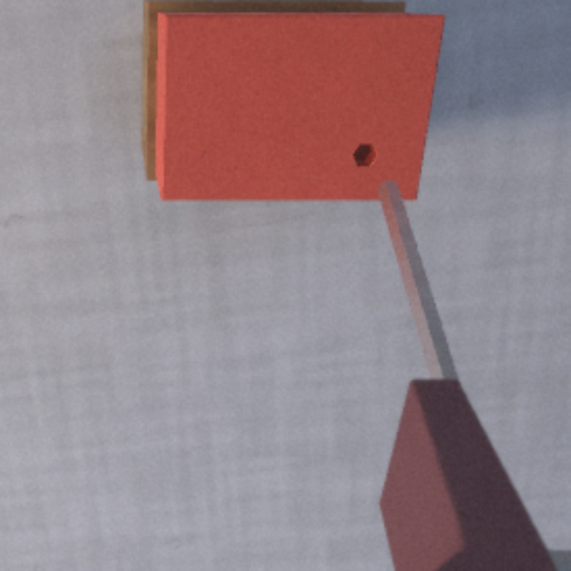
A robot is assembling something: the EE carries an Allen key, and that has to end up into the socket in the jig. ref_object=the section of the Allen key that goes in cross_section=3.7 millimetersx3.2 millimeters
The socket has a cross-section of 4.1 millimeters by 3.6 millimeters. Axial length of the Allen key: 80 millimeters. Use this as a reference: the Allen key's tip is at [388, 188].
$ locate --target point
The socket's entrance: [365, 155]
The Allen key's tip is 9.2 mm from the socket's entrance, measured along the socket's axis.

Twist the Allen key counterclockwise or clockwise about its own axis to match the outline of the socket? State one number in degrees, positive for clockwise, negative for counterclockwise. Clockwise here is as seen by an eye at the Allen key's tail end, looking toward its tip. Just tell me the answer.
0
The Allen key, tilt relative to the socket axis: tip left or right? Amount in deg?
Right, 3°
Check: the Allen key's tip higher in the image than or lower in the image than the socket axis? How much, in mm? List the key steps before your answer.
Tip at [388, 188], socket at [365, 155]
Gap along the axis ≈ 9.2 mm
Pushed straight in, it lands at [374, 178]
Its miss has a component of 23.8 px toward the bottom of the picture
Scale that way ≈ 6.01 px/mm
Offset = 23.8 / 6.01 = 4.0 mm
Final answer: Lower, 4.0 mm
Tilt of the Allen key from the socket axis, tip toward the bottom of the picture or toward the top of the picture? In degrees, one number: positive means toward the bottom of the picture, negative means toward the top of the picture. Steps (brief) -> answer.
Tip at [388, 188]
30 mm back along its center line: [419, 294]
If it were straight, that would be at [446, 231]
The difference has a component of 67.2 px toward the bottom of the picture
At about 7.18 px/mm, that's 67.2 / 7.18 = 9.4 mm
Its tail end leans asin(9.4 / 30) = 18° that way, so its tip points toward the top of the picture
Final answer: -18
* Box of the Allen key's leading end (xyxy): [377, 179, 398, 197]
